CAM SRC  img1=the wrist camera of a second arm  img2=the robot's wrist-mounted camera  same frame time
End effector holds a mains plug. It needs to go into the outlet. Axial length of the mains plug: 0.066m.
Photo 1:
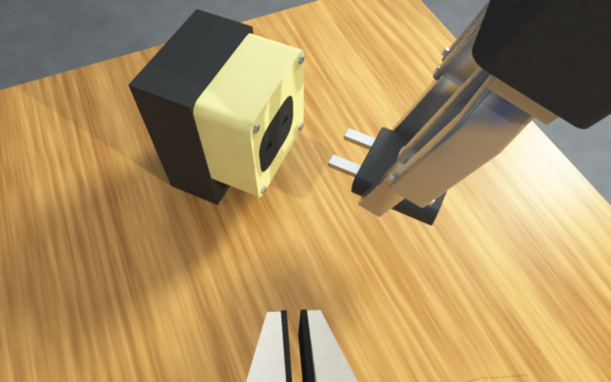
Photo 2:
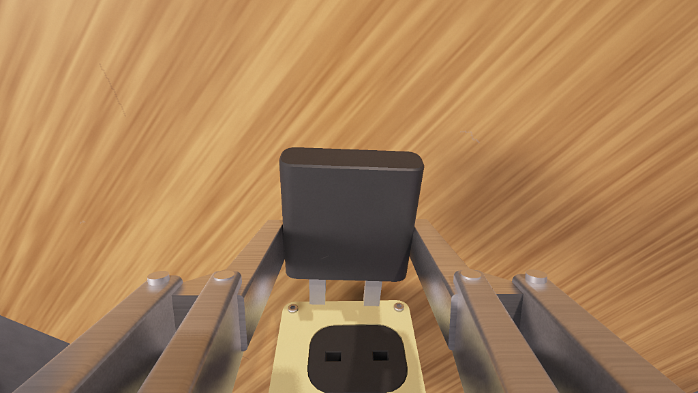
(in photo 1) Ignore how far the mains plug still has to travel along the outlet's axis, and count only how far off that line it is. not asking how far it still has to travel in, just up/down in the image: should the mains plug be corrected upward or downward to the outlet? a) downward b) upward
a
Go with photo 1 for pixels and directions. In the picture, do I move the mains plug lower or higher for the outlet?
Move it lower in the picture.
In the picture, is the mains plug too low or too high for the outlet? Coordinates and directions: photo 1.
It's too high in the picture.
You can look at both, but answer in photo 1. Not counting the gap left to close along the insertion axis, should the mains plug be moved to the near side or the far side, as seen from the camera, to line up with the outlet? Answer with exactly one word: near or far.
near
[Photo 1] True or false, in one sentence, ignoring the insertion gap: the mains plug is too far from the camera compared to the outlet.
True, it is too far from the camera.
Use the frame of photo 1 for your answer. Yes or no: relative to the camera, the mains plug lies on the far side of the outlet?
Yes
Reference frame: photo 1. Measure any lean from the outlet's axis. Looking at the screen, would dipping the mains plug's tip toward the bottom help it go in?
Yes
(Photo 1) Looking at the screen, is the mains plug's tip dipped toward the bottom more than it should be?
No
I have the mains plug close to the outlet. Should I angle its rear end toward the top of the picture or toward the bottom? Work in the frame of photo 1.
Top
